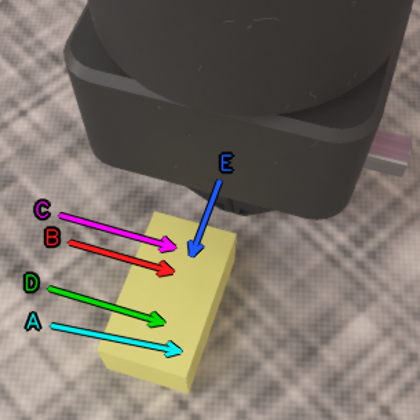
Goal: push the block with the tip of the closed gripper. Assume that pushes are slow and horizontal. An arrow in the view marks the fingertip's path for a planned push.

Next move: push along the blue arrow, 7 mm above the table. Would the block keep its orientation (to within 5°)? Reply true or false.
true
